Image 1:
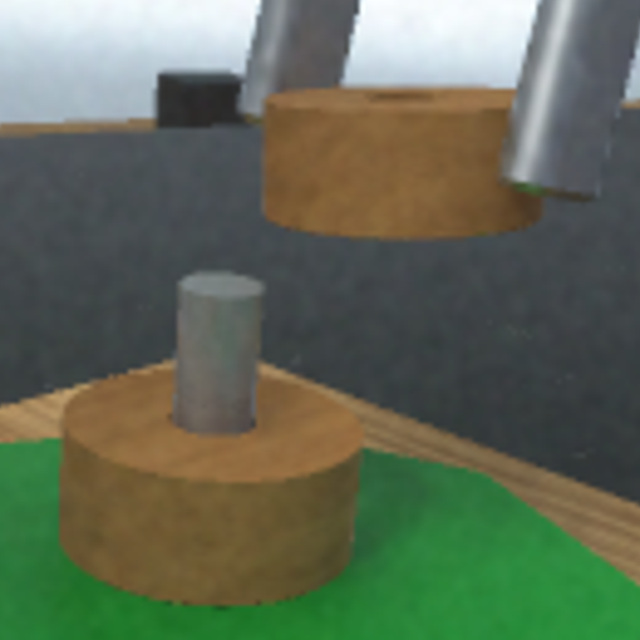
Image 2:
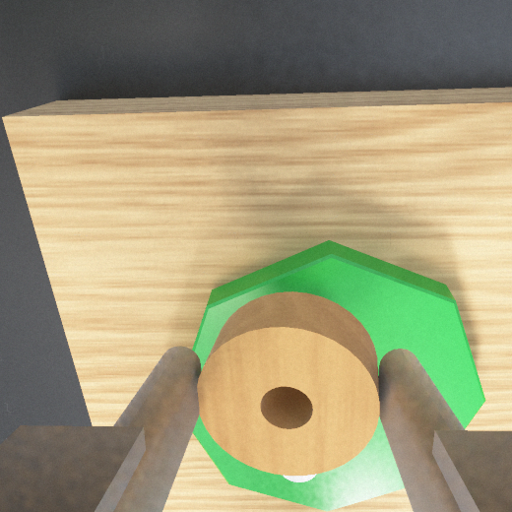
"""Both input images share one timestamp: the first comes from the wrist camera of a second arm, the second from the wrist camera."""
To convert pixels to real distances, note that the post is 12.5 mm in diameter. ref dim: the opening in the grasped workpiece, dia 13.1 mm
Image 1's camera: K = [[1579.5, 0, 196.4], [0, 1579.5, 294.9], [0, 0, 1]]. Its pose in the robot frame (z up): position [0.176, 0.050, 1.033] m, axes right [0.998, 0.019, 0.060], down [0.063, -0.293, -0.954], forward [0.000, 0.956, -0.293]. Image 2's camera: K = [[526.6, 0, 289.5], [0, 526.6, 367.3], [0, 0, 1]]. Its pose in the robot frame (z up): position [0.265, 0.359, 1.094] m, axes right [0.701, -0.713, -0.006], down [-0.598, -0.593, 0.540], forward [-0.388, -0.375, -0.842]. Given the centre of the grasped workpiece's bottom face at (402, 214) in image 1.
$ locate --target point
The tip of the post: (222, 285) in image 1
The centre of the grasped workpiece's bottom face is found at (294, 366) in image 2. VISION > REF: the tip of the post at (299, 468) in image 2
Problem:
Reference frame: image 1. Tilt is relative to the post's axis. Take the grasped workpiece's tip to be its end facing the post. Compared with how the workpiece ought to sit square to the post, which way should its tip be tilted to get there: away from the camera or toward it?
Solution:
Away from the camera
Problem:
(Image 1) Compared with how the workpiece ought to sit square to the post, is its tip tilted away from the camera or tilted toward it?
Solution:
Toward it
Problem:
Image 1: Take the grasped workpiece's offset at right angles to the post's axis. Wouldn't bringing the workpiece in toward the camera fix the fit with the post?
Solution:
Yes
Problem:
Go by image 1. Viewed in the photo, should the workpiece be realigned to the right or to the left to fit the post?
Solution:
Left
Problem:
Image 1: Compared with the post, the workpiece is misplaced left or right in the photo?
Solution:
Right
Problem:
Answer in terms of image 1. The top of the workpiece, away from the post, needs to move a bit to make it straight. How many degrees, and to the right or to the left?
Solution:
5° to the right
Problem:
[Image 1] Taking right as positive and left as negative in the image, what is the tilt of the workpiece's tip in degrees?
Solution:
5°
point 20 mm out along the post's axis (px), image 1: (231, 151)
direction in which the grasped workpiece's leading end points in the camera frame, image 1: [0.02, 0.98, 0.22]
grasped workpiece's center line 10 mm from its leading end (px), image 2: (290, 387)
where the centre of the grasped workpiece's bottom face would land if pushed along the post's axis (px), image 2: (294, 357)
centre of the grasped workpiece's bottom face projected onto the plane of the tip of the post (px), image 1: (399, 242)
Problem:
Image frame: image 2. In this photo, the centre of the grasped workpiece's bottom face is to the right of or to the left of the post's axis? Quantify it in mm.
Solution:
1 mm left
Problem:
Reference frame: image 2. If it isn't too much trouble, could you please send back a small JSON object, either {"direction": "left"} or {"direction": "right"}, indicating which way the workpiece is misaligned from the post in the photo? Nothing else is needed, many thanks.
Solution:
{"direction": "left"}
